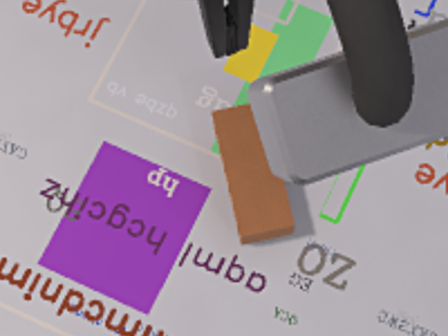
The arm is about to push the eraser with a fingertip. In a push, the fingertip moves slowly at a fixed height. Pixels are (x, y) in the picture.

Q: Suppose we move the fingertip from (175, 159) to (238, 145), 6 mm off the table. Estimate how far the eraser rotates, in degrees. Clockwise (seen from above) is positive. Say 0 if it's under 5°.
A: 25
